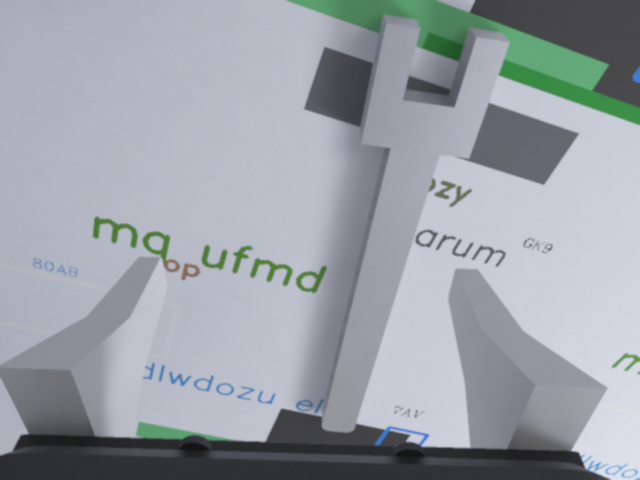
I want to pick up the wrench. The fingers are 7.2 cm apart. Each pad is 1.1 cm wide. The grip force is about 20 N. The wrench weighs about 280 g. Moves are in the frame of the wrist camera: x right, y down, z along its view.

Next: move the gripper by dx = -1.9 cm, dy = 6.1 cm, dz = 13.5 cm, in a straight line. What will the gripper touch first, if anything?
The wrench
